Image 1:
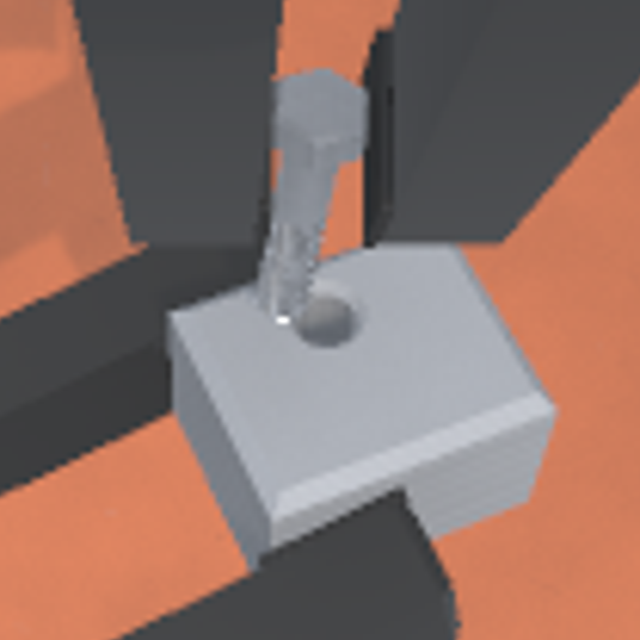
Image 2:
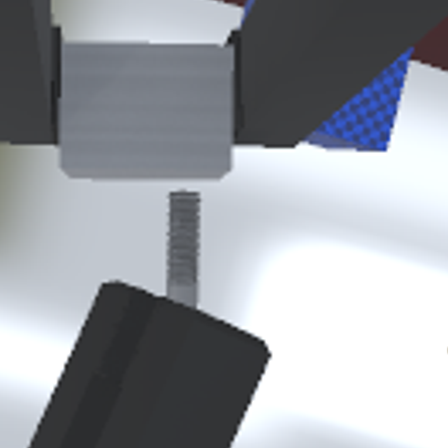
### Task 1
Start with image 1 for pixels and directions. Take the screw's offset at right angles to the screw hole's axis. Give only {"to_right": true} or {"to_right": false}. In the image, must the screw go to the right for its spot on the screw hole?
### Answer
{"to_right": true}
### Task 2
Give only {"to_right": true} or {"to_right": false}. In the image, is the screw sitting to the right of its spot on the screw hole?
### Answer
{"to_right": false}
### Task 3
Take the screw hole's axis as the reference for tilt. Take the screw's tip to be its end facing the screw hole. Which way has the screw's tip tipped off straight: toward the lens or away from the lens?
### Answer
Toward the lens, by 3°.
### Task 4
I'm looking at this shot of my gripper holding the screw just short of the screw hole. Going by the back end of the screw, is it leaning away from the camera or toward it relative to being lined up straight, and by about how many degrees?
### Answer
Away from the camera, 3°
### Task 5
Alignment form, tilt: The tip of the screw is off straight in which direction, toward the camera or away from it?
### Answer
The tip is off straight by 3° toward the camera.
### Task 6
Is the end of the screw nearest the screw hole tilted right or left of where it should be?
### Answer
left
